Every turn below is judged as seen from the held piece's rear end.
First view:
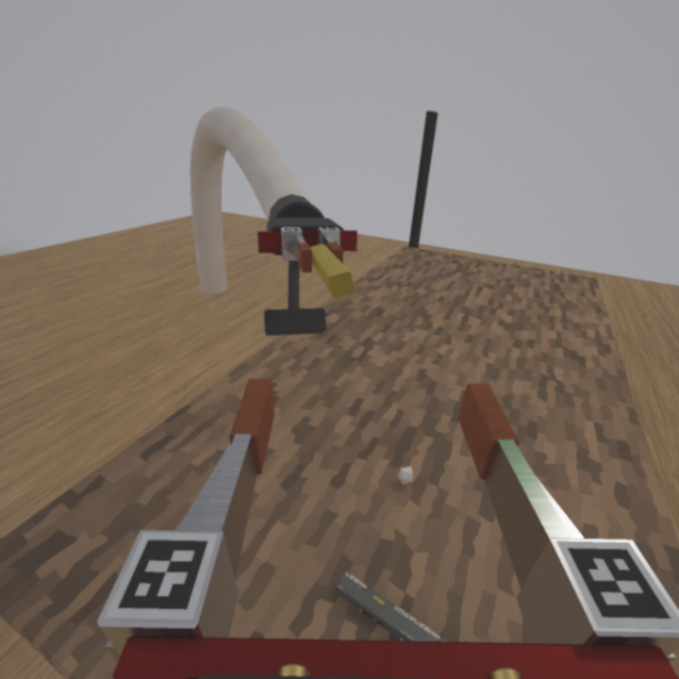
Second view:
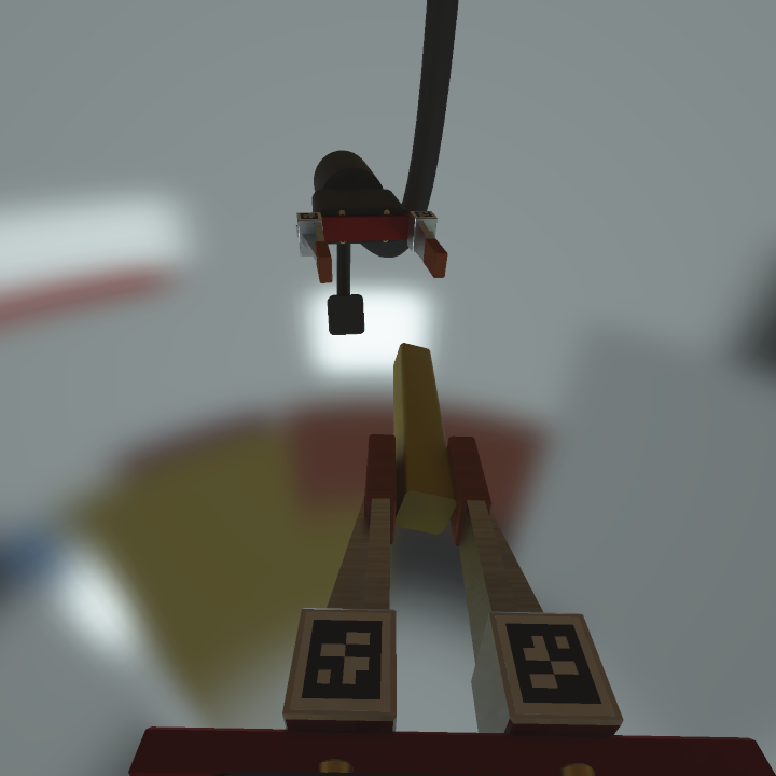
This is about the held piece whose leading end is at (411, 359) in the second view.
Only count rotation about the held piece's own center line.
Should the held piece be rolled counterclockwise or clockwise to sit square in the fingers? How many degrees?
counterclockwise, 14.0°
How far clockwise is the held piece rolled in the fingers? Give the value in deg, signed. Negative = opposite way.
14.0
